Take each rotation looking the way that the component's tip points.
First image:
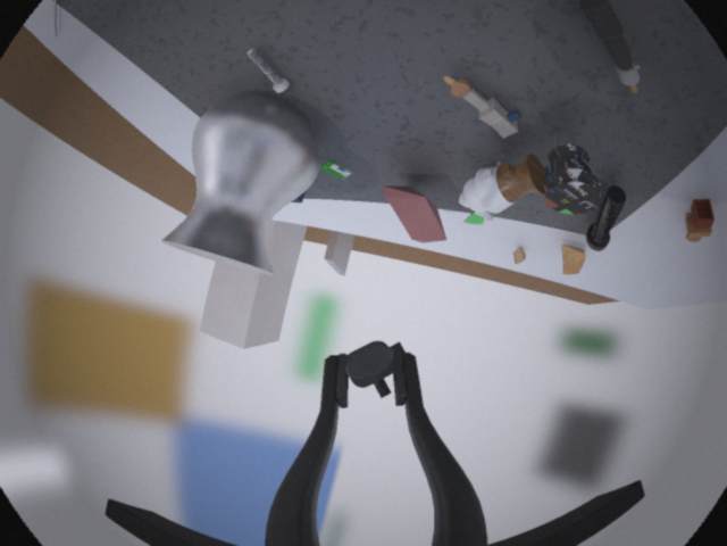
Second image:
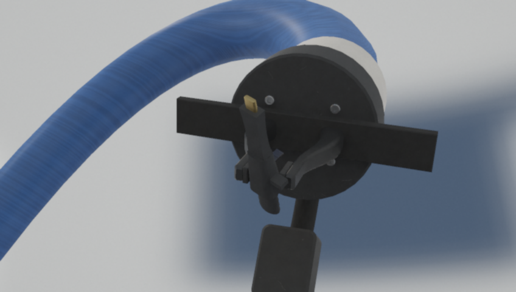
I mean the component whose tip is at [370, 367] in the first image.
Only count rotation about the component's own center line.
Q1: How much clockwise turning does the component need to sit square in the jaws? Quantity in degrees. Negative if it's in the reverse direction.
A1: +25
